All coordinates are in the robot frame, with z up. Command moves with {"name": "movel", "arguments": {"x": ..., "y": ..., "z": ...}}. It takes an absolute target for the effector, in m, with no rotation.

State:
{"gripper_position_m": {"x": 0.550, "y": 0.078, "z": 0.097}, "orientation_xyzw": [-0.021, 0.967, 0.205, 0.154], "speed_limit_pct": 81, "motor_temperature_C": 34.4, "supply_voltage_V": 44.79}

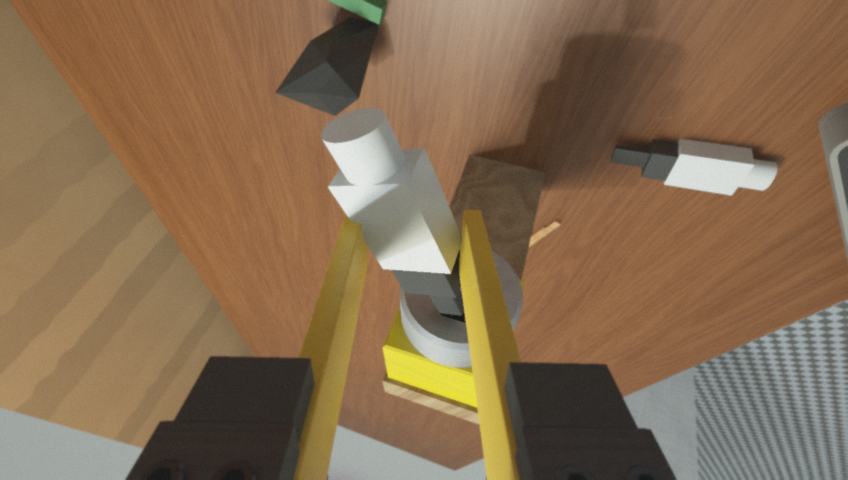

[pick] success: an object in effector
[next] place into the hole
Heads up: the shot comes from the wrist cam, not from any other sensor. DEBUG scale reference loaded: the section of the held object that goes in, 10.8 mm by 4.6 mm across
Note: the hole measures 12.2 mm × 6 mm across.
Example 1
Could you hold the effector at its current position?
{"name": "movel", "arguments": {"x": 0.550, "y": 0.078, "z": 0.097}}
